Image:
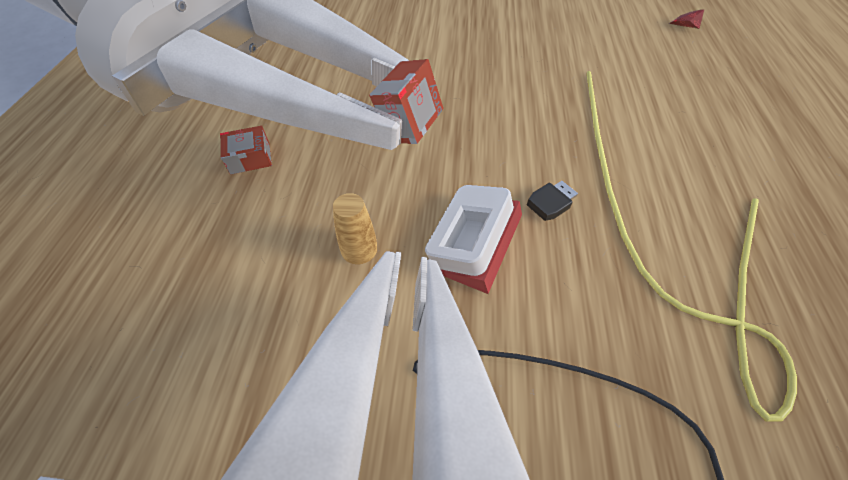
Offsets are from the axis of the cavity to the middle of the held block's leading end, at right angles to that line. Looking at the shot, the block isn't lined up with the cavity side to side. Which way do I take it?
Right

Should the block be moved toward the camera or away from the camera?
toward the camera

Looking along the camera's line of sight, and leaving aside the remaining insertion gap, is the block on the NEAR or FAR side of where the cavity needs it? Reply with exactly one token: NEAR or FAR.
FAR

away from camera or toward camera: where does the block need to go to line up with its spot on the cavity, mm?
toward camera, 14.7 mm
